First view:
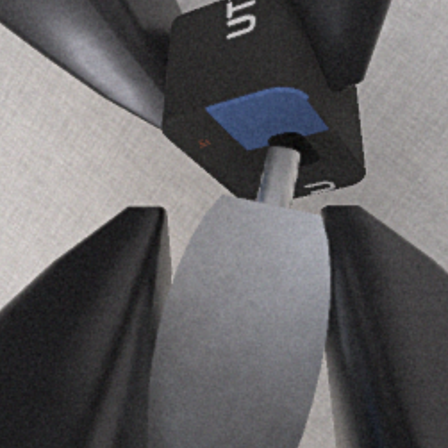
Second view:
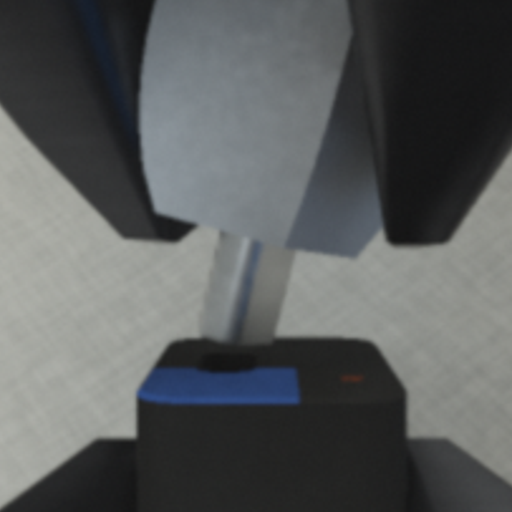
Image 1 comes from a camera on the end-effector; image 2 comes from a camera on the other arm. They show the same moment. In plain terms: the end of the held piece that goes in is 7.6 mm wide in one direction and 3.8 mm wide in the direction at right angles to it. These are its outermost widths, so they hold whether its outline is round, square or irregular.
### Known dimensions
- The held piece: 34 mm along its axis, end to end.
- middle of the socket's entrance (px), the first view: (294,149)
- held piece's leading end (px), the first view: (283,159)
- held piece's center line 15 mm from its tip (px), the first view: (256,286)
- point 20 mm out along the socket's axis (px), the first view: (301,316)
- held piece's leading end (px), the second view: (234,337)
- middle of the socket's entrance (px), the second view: (227,362)
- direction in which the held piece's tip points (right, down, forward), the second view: [-0.25, 0.97, 0.06]
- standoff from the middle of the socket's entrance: 2 mm
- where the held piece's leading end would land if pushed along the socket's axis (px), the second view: (234,366)
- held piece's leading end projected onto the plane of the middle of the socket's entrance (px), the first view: (283,143)
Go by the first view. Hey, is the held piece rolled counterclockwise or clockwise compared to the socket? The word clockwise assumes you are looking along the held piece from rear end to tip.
clockwise
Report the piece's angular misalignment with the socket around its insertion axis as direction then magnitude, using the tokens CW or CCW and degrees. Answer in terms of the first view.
CW 28
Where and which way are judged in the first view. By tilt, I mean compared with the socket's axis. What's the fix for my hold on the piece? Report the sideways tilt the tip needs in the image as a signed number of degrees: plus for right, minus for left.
-13°
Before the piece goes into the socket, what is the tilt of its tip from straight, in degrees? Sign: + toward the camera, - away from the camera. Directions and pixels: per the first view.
+6°
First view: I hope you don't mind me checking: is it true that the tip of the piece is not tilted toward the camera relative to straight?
No
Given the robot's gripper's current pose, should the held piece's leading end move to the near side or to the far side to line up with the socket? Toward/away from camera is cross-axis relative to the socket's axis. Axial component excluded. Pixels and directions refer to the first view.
far side
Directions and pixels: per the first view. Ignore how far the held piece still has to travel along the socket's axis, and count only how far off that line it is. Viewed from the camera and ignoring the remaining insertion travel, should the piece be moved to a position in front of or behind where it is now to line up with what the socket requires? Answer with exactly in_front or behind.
behind
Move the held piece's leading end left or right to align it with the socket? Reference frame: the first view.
right
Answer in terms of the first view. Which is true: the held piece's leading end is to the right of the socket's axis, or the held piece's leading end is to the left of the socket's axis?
left
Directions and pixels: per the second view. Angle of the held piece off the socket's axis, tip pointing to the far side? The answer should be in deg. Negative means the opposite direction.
0
